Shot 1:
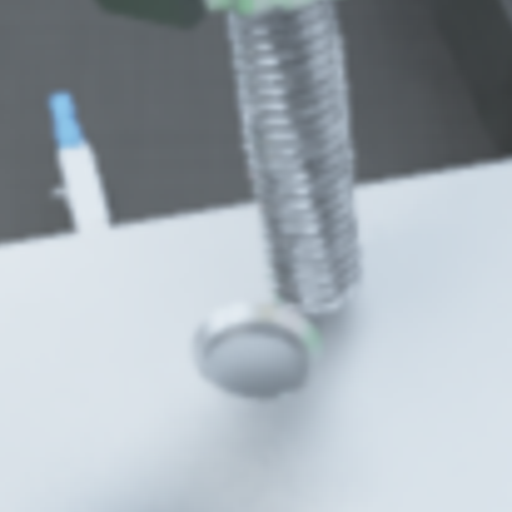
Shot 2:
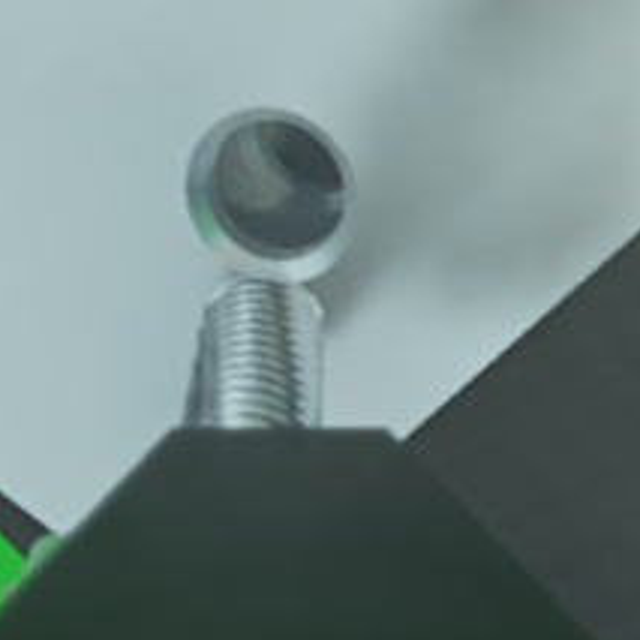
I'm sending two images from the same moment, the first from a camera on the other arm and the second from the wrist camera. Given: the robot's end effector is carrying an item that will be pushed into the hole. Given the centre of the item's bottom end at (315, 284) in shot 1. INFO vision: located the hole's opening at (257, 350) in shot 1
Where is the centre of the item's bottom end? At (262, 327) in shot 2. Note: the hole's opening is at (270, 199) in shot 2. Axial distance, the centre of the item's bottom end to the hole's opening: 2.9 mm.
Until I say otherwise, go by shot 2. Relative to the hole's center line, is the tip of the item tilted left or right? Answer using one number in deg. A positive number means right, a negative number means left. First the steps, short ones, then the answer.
Tip at (262, 327)
20 mm back along its center line: (253, 410)
If it were straight, that would be at (217, 406)
The difference has a component of 34.5 px right
At about 8.61 px/mm, that's 34.5 / 8.61 = 4.0 mm
Its back end leans asin(4.0 / 20) = 12° that way, so its tip points left
Answer: -12
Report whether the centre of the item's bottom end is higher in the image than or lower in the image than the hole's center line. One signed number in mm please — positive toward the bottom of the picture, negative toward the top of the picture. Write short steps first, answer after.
Tip at (262, 327), hole at (270, 199)
Gap along the axis ≈ 2.9 mm
Pushed straight in, it lands at (268, 317)
Its miss has a component of 118.8 px toward the bottom of the picture
Scale that way ≈ 7.64 px/mm
Offset = 118.8 / 7.64 = 15.5 mm
Answer: 15.5
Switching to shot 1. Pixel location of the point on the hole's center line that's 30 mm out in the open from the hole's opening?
(265, 213)
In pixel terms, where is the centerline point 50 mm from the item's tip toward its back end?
(283, 16)
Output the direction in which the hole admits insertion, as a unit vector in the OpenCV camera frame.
[0.02, 0.65, 0.76]
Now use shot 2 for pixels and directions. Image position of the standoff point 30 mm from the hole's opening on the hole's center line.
(195, 306)
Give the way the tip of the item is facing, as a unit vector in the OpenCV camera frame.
[0.04, -0.62, 0.78]
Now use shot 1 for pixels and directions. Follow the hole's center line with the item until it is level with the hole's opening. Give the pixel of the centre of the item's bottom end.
(314, 296)
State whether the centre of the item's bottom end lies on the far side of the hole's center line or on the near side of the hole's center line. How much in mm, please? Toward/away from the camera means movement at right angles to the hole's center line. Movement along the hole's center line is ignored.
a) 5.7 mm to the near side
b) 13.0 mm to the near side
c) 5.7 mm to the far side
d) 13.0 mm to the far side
d
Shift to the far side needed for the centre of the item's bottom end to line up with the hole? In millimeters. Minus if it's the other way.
-13.0
